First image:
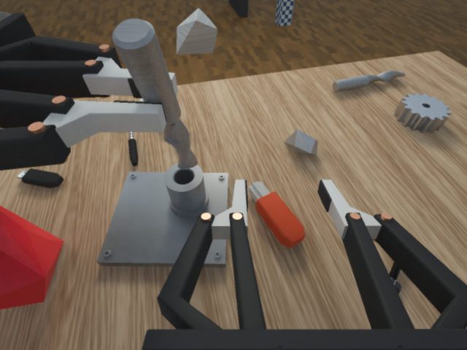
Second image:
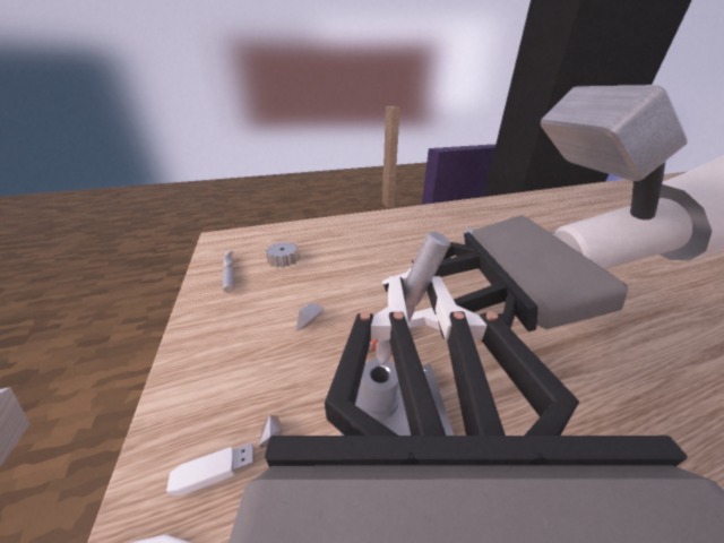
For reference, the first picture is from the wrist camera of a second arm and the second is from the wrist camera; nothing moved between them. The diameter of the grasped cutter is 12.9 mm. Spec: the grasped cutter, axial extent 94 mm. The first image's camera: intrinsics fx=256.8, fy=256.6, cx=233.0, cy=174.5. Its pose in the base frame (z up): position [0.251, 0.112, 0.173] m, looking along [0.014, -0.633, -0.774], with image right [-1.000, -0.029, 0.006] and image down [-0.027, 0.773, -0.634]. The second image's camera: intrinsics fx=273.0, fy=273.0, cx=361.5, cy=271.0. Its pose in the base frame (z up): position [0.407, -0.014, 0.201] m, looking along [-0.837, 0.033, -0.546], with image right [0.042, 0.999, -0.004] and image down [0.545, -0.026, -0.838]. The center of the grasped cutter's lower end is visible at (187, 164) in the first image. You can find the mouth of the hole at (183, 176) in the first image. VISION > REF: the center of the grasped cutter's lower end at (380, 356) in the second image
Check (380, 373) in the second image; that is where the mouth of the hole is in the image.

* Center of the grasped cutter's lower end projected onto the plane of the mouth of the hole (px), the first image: (190, 176)
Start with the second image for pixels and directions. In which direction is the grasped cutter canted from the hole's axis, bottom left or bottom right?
Left
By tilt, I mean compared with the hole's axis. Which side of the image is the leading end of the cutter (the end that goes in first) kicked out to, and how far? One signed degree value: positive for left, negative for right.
16°
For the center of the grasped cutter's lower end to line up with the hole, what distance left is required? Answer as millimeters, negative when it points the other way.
-0.3
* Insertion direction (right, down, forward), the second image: [0.00, 0.84, 0.55]
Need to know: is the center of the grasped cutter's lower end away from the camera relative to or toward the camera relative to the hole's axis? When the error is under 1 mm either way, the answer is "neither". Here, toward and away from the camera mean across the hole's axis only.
Away
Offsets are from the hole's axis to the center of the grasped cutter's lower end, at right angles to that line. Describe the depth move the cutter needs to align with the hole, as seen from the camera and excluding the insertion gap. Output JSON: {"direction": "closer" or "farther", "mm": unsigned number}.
{"direction": "closer", "mm": 4.6}
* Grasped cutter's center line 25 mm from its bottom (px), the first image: (179, 145)
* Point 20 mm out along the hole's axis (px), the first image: (179, 155)
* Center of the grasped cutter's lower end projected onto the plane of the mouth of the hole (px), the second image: (380, 368)
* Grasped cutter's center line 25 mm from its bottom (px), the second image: (392, 331)
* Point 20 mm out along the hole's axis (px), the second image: (381, 354)
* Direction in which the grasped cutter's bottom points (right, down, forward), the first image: [0.02, 0.39, 0.92]
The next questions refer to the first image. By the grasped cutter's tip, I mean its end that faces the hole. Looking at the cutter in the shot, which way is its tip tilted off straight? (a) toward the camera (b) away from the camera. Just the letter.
b
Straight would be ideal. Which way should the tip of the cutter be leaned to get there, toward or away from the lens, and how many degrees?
Toward the lens, 15°
